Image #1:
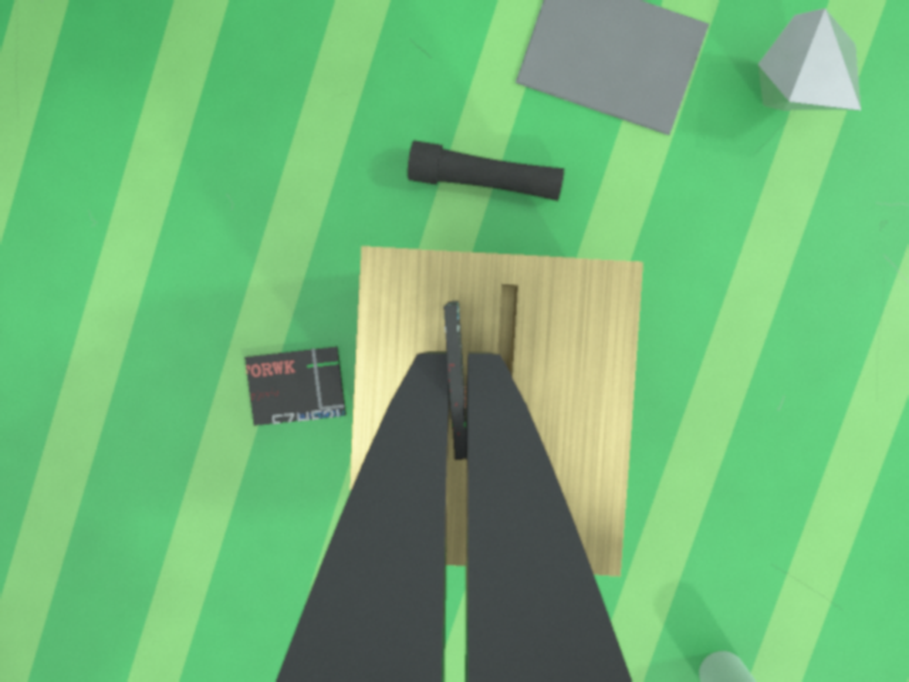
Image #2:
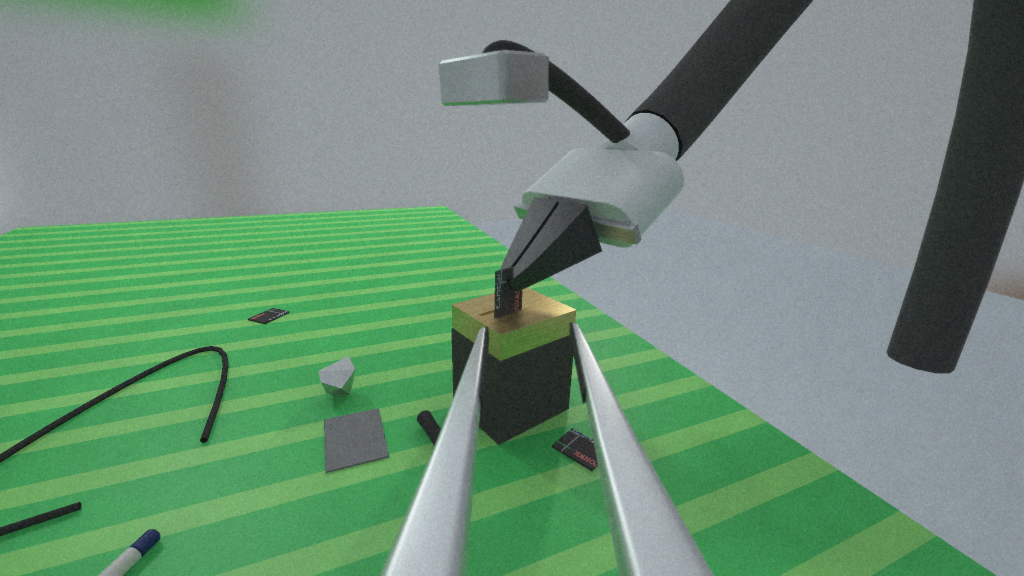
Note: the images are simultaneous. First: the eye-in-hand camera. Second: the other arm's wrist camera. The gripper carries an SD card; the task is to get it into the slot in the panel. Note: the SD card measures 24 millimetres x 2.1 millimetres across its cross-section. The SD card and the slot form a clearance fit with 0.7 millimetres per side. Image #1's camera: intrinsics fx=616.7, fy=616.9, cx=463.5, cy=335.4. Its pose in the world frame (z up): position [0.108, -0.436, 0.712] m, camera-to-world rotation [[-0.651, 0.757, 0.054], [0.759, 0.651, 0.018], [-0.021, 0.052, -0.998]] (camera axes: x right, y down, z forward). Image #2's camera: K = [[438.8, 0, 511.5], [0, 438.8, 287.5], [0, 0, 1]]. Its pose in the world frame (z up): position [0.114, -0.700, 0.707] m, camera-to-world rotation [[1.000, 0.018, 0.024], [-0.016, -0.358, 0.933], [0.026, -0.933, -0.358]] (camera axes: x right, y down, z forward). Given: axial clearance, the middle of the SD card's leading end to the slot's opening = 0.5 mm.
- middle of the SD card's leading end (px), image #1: (457, 359)
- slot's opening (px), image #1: (506, 346)
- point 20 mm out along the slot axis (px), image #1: (511, 353)
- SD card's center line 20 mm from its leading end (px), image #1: (456, 372)
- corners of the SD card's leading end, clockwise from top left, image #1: (448, 301), (458, 300), (467, 416), (456, 417)
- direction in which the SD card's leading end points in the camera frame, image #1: [0.00, -0.08, 1.00]
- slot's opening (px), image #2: (495, 310)
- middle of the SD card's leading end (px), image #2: (508, 313)
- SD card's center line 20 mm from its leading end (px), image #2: (509, 285)
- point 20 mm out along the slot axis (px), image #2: (496, 283)
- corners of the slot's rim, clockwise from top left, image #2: (478, 314), (508, 305), (511, 307), (481, 316)
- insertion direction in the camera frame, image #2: [-0.03, 0.93, 0.36]
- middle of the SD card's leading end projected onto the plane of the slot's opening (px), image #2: (508, 314)
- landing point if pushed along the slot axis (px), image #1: (457, 358)
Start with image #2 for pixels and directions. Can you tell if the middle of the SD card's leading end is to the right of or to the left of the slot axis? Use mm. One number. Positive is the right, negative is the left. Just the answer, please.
8.5
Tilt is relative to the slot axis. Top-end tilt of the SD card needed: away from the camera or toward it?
The top end needs tilting 2° toward the camera.
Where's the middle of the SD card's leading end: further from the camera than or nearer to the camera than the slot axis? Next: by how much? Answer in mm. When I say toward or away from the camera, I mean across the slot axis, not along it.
5.8 mm nearer
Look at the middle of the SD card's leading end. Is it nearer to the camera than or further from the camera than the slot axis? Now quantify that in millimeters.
5.8 mm nearer
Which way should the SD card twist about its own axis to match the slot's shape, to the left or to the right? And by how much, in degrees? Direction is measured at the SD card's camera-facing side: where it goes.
7° left
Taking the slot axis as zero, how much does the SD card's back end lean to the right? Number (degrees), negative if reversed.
1
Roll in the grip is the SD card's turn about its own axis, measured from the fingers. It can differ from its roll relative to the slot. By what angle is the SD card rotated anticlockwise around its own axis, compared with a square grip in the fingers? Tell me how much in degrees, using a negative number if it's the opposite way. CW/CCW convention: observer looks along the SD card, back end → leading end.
5
